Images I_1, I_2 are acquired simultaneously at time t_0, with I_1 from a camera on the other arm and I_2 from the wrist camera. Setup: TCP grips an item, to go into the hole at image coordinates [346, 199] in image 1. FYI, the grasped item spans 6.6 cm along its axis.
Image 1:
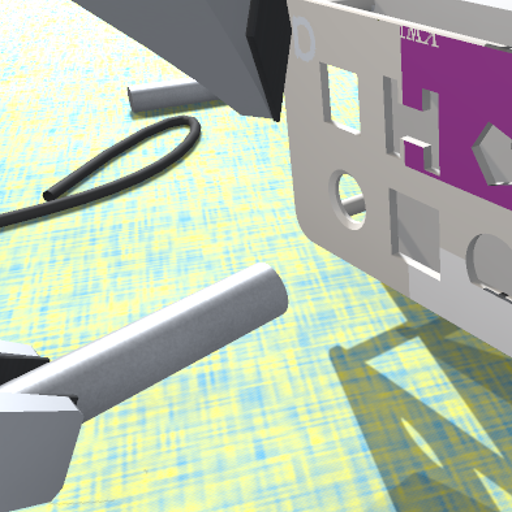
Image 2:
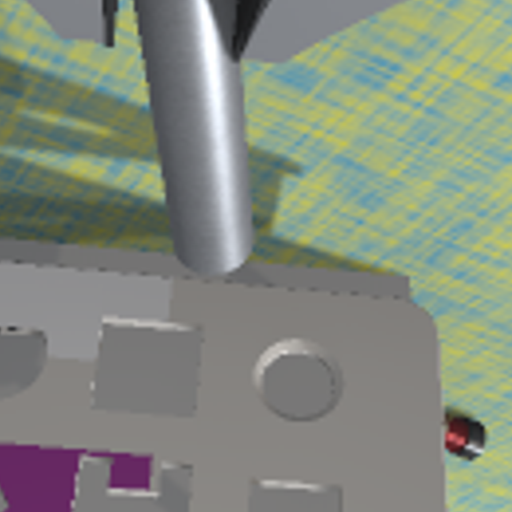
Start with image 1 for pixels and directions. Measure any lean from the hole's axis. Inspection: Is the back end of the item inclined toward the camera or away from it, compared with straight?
The back end is inclined 6° toward the camera.
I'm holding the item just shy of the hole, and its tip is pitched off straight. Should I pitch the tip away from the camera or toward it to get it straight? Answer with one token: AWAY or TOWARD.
TOWARD
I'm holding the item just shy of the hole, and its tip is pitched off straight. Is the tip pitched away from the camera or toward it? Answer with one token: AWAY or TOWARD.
AWAY
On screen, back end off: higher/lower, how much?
Lower, 5°
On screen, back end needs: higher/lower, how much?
Higher, 5°
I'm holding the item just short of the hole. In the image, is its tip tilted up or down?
Up
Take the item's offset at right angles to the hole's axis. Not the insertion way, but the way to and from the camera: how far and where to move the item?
12.6 mm farther from the camera
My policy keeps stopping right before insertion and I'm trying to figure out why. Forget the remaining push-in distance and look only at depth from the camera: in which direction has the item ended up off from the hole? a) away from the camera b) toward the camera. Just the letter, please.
b
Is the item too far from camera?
No
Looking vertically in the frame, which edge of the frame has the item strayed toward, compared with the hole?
The bottom edge
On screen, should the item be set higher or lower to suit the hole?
higher
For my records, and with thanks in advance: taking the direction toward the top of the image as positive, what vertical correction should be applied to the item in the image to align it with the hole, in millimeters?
+13.1 mm
